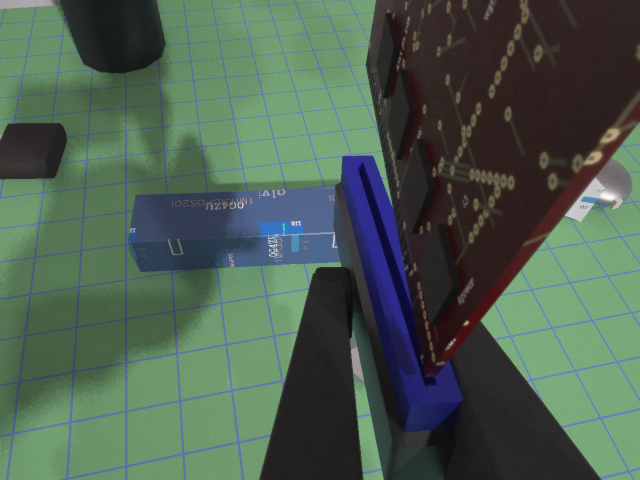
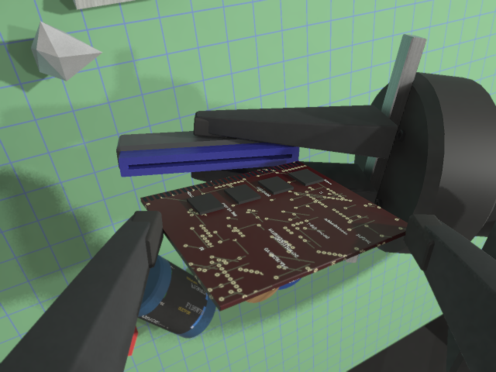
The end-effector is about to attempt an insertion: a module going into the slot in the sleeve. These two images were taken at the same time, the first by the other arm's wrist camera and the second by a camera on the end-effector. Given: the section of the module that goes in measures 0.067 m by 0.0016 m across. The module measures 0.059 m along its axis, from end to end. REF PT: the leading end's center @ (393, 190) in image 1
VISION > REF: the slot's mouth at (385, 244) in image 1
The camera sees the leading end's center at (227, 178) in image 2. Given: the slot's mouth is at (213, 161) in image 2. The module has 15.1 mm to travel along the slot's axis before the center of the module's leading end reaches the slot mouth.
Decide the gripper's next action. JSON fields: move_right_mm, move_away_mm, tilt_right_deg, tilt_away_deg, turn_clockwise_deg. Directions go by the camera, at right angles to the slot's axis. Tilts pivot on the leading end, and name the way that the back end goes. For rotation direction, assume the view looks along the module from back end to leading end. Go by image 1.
{"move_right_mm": -0.2, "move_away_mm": 3.5, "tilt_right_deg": -6, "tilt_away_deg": 18, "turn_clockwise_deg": 0}

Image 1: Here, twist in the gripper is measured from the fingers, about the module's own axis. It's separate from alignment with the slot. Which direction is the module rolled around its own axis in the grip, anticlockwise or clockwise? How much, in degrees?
0°

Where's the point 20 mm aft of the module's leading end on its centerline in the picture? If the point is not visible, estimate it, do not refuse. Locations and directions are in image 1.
(419, 102)

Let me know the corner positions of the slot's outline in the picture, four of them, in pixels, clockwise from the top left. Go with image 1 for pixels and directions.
(356, 163), (363, 163), (435, 379), (423, 380)

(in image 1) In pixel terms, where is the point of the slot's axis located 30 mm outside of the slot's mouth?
(403, 101)

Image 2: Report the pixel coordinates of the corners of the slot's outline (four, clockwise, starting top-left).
(130, 164), (289, 154), (289, 158), (130, 169)

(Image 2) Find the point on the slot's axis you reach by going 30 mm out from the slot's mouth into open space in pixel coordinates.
(224, 196)

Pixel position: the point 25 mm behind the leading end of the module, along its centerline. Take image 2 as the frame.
(263, 208)

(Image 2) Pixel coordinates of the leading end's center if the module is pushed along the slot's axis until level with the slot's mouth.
(221, 162)

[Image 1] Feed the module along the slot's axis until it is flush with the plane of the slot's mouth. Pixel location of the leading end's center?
(385, 256)

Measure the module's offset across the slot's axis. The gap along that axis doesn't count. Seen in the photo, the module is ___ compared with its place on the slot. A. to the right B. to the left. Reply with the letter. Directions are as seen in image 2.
A

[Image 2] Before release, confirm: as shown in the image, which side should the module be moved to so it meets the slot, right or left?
Left
